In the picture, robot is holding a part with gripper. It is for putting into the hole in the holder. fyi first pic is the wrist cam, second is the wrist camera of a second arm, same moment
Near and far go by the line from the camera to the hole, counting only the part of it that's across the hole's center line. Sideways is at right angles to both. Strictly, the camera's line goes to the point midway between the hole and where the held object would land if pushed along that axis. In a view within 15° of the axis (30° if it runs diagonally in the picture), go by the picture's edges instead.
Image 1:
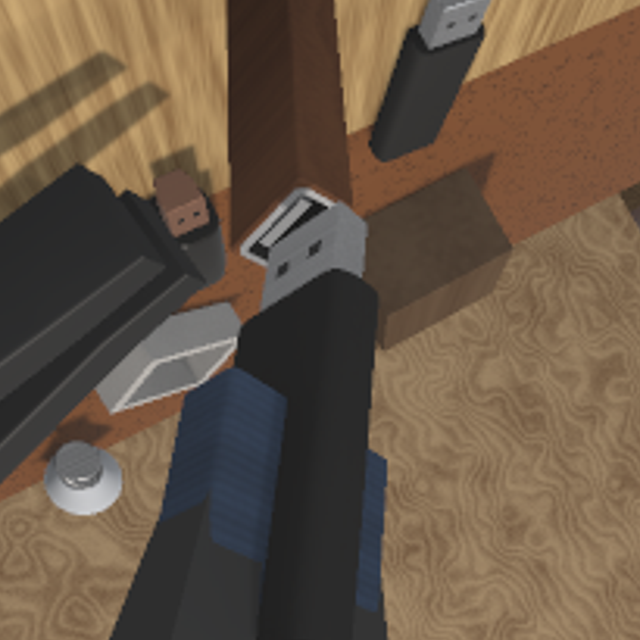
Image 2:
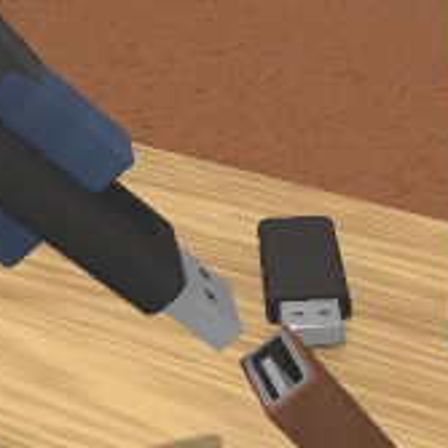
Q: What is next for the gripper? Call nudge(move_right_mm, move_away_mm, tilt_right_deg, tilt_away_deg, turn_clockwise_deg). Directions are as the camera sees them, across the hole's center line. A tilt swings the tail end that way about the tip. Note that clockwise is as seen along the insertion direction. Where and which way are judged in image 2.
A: nudge(0.5, -7.4, 8, 2, -8)
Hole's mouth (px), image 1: [291, 231]
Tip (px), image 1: [318, 235]
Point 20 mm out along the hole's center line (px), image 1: [297, 361]
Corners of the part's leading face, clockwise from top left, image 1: [269, 246], [340, 198], [368, 223], [298, 268]
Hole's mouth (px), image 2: [276, 367]
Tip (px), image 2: [224, 318]
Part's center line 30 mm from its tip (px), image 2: [55, 189]
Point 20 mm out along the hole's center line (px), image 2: [185, 269]
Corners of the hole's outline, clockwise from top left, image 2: [249, 358], [279, 334], [304, 377], [273, 402]
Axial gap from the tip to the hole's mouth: 6.8 mm
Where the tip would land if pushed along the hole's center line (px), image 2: [254, 349]
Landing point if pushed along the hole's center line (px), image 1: [315, 192]
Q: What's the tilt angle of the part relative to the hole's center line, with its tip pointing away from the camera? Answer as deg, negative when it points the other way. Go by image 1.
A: 3
